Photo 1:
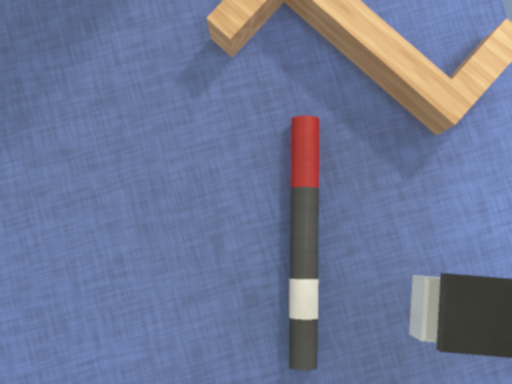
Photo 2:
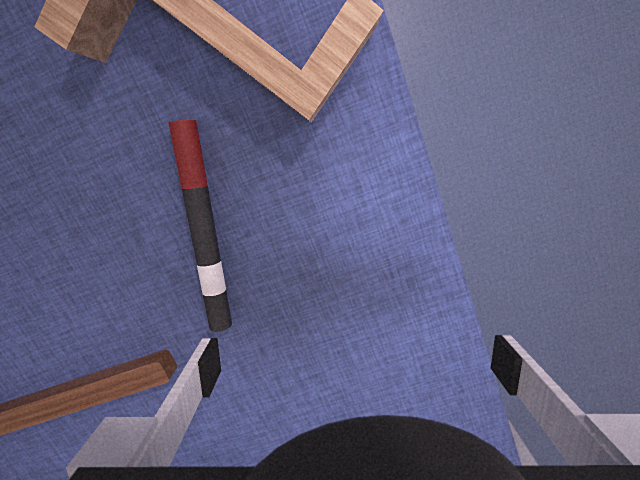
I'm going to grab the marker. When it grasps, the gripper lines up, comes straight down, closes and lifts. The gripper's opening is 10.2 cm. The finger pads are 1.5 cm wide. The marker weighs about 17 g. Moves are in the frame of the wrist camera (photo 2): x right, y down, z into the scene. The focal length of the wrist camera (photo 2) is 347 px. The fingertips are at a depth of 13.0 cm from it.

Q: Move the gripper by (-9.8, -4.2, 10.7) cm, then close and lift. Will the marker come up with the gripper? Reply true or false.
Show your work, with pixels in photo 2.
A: Open fingertips: (122, 241) and (270, 239)
Their height above the table: 0.3 cm
Way in: clear.
The fingers overlap it by 1.3 cm from their tips.
Width at the pads: 1.6 cm
Once gripped, the pads press on it head-on.
Weight: about 17 g
Center of mass: (203, 231), 0.7 cm horizontally from the middle of where it's gripped
The pads can hold that.
Answer: true

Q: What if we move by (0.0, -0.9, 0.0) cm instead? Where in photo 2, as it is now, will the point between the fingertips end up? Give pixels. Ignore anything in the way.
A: (354, 328)

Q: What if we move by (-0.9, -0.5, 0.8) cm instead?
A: (330, 333)
